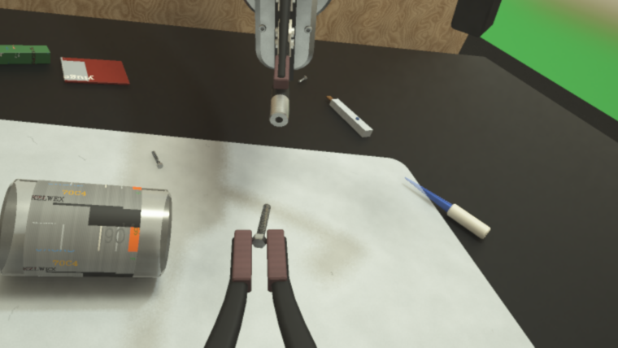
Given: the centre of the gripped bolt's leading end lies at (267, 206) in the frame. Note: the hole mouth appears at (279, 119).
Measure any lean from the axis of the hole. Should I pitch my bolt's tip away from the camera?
No.

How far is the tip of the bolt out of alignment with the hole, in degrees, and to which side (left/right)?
5.8 degrees, right

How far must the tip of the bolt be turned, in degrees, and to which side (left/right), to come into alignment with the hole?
5.8 degrees, left

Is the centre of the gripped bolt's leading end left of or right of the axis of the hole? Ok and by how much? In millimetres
left, 2.6 mm

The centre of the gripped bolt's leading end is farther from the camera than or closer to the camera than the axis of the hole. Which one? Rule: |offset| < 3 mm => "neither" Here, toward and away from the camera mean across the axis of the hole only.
neither
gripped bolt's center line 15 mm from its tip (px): (260, 234)
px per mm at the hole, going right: 2.2
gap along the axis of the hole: 50.5 mm
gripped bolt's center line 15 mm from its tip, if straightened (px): (264, 240)
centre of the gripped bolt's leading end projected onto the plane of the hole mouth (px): (273, 118)
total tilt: 11.9°
